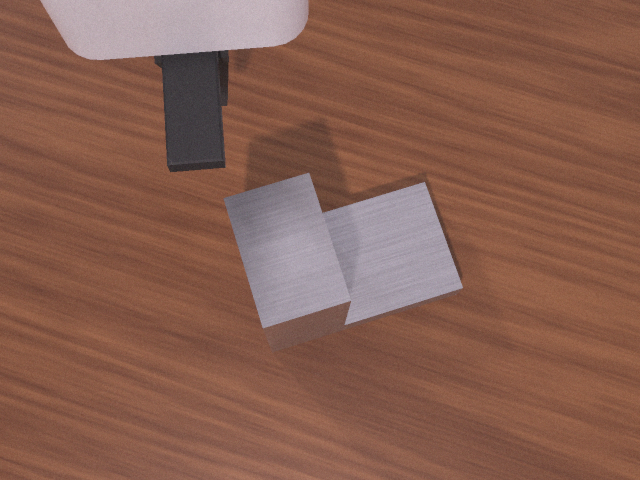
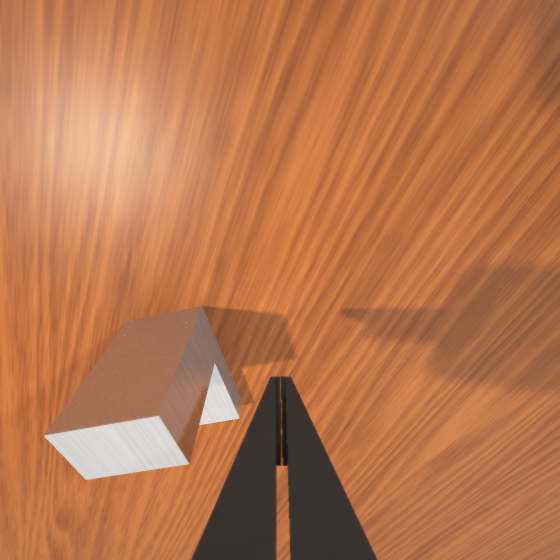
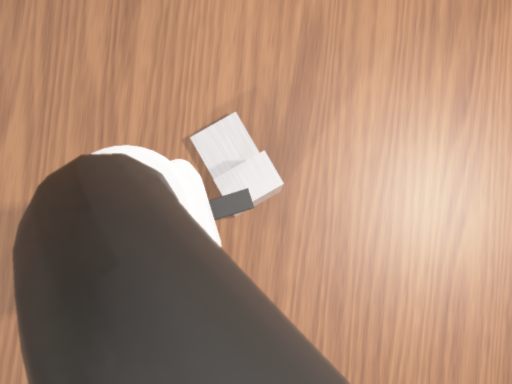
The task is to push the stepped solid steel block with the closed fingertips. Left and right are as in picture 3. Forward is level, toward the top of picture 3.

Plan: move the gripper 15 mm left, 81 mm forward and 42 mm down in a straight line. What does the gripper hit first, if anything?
Nothing
